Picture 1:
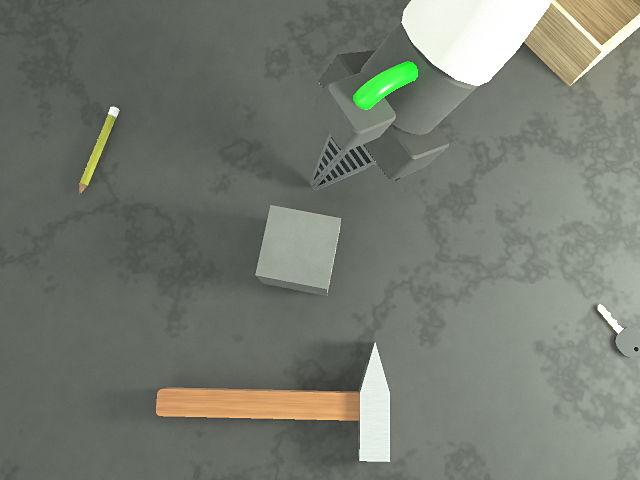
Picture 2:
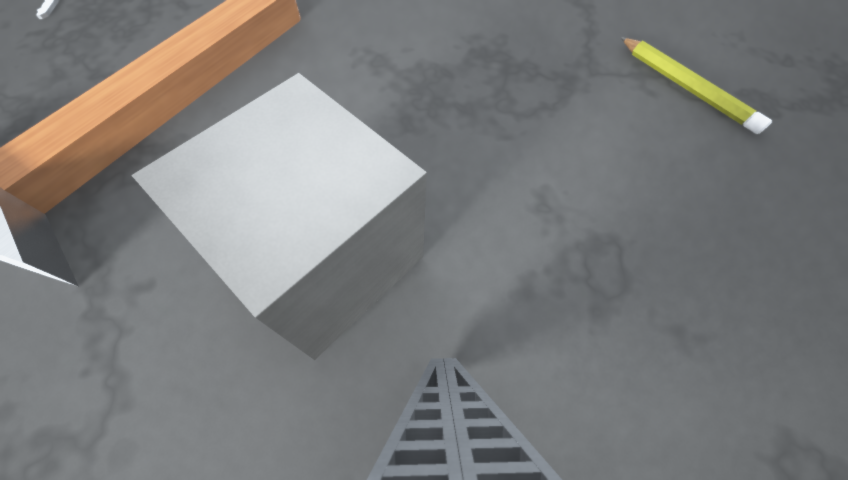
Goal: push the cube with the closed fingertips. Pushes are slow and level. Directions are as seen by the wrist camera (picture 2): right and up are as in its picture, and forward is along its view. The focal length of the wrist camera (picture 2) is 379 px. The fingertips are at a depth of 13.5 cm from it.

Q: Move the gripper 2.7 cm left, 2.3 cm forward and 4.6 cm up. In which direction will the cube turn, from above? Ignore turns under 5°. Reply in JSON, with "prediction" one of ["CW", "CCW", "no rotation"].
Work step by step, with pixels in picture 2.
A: The push goes from (443, 370) to (377, 241).
In picture 2, it goes mostly up.
The center of mass is at (307, 224). Projected to the push's height, it's at (321, 251).
The push's line passes right of the center of mass.
Pushing up, right of the center of mass, turns it counterclockwise.
Answer: {"prediction": "CCW"}
